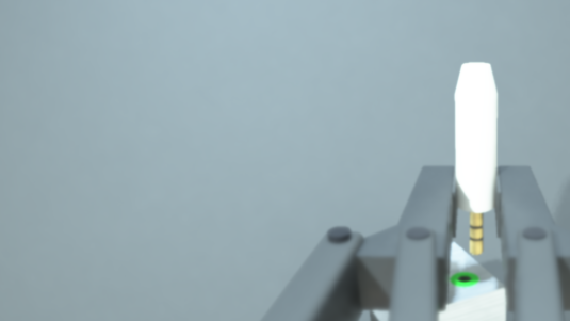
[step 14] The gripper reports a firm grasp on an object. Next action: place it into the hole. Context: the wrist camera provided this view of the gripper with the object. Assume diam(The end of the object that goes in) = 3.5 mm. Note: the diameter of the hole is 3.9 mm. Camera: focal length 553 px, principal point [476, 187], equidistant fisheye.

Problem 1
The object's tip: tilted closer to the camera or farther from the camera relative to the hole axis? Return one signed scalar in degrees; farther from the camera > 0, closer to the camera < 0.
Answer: -1
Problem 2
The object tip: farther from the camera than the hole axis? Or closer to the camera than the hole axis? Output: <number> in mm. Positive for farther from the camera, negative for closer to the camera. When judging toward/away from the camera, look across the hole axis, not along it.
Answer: 2
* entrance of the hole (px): [464, 279]
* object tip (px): [476, 252]
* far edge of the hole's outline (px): [464, 275]
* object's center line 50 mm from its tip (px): [476, 65]
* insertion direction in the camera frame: [0.00, 0.93, 0.37]
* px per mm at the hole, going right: 3.7
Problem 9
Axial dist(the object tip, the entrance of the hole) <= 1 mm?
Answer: no
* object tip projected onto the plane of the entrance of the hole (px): [476, 275]
